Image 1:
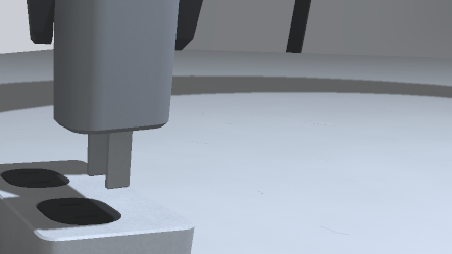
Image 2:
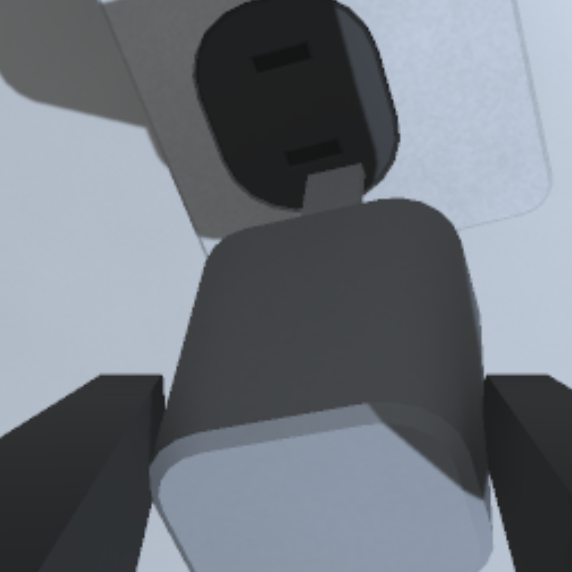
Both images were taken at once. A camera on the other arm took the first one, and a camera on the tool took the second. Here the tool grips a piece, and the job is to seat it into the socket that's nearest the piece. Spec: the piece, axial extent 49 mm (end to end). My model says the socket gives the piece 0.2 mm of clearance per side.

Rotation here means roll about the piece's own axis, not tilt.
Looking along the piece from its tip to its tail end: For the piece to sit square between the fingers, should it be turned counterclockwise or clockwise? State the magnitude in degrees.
17° counterclockwise
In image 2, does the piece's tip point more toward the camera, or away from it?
away
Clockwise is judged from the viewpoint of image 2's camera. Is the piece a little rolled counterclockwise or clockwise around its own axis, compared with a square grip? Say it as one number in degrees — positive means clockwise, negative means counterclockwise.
-17
